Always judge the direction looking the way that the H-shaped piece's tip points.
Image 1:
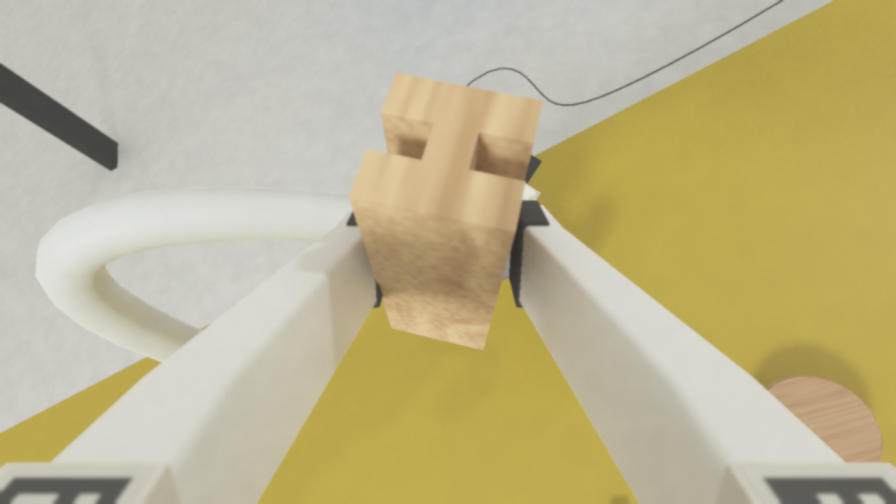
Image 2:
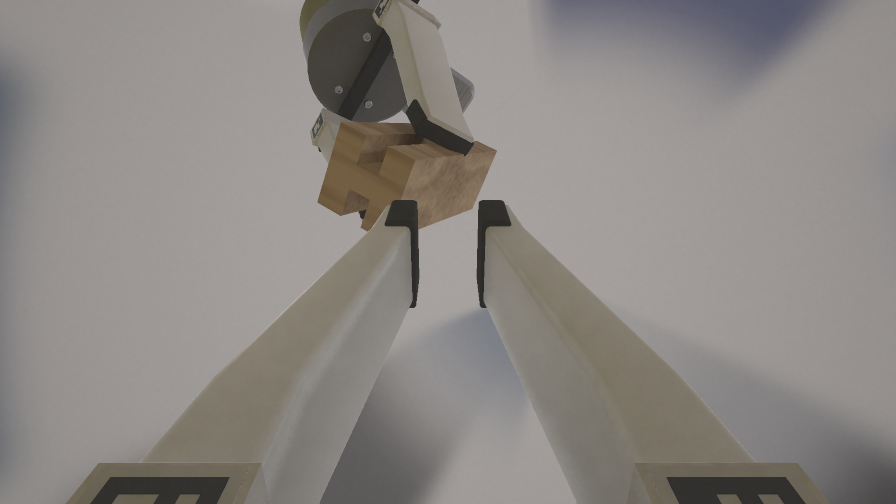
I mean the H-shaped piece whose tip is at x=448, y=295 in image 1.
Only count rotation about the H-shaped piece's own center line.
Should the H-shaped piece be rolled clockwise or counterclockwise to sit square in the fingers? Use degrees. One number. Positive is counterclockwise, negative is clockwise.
14
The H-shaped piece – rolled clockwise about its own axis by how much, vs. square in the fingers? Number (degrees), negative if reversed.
14
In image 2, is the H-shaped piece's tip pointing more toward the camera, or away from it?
Toward
